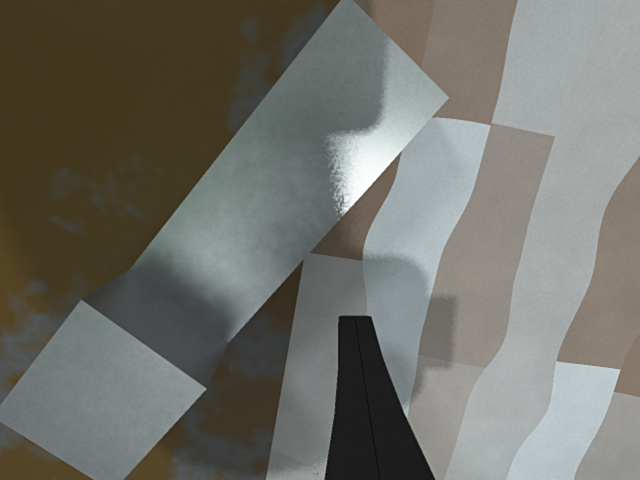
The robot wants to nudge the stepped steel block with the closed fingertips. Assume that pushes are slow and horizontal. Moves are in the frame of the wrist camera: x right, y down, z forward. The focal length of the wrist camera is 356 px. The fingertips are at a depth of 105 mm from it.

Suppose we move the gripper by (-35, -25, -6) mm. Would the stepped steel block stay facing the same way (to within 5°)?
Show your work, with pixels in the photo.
The push goes from (353, 325) to (229, 242).
In the photo, it goes mostly left.
The center of mass is at (207, 275).
The push's line passes above the center of mass.
Pushing left, above the center of mass, turns it counterclockwise.
Answer: No.
